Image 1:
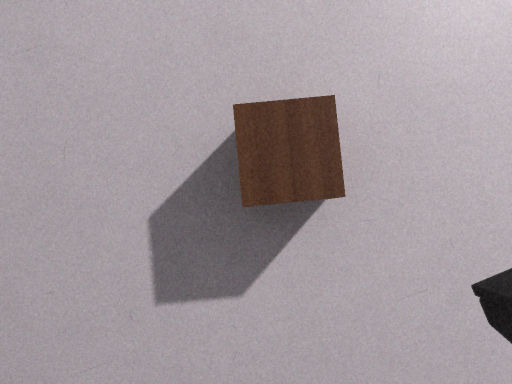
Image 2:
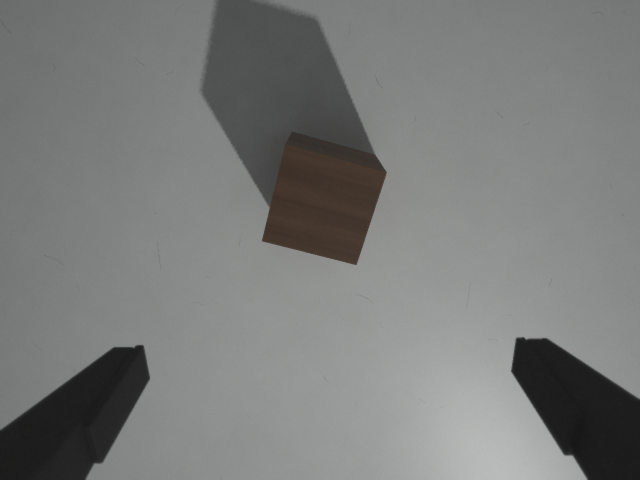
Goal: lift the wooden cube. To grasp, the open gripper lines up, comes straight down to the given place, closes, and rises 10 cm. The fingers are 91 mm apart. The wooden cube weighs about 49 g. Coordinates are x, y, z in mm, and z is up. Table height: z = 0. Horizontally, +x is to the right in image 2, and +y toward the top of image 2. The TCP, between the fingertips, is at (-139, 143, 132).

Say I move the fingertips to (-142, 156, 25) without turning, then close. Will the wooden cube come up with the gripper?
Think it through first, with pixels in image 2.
Open fingertips: (222, 199) and (418, 194)
Their height above the table: 25 mm
Way in: clear.
The fingers overlap it by 19 mm from their tips.
Width at the pads: 47 mm
Once gripped, the pads press on it about 15° from head-on.
Weight: about 49 g
Center of mass: (322, 194), 1 mm horizontally from the middle of where it's gripped
The pads can hold that.
Answer: Yes
